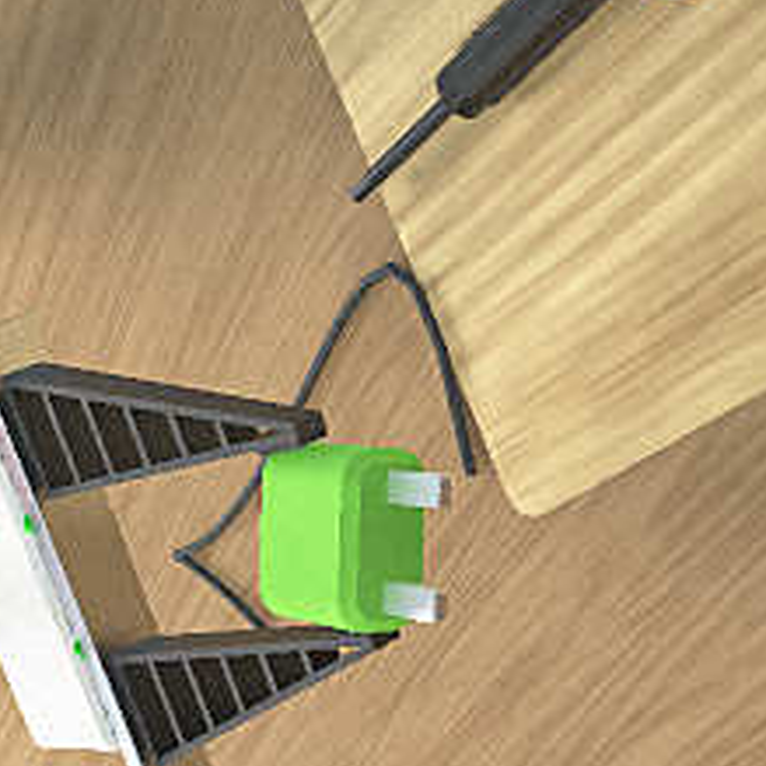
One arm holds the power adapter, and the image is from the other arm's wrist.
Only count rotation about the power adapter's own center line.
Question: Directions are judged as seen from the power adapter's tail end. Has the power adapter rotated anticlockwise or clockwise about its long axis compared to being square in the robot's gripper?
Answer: anticlockwise

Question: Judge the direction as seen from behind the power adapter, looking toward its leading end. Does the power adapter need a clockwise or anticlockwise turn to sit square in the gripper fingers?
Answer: clockwise
